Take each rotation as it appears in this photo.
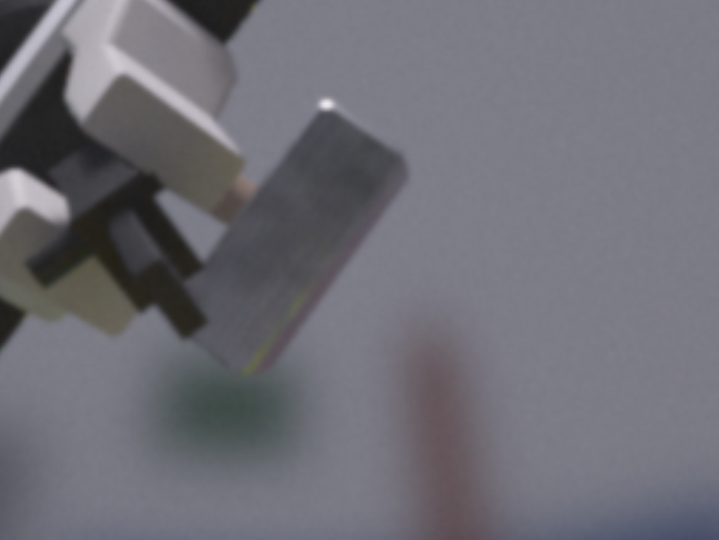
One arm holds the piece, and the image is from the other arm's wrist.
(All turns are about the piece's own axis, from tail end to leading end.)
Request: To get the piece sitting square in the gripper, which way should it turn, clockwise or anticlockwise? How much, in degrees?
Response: anticlockwise, 19 deg
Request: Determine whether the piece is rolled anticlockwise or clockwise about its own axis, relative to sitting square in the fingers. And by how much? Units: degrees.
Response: clockwise, 19 deg
